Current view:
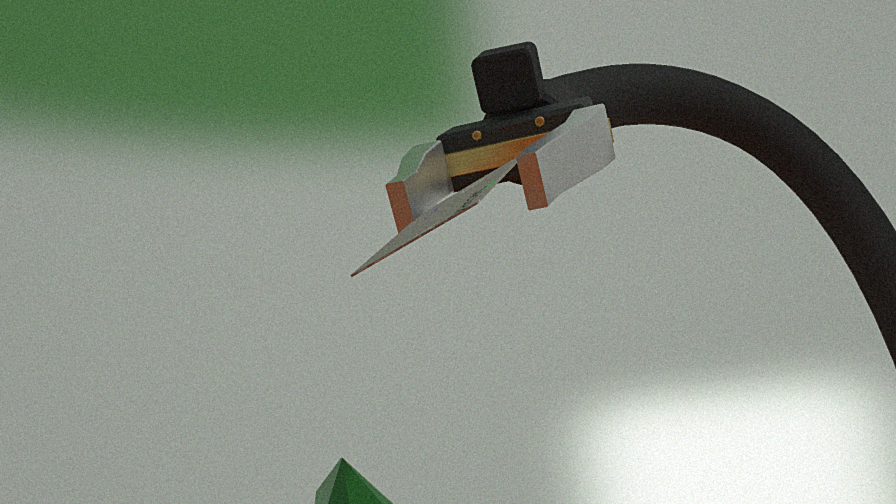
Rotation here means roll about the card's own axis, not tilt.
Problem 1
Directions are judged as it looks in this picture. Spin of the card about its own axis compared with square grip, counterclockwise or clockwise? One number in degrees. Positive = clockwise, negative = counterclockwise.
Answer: -18

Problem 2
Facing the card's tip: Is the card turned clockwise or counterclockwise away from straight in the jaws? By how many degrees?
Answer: Counterclockwise, 18°
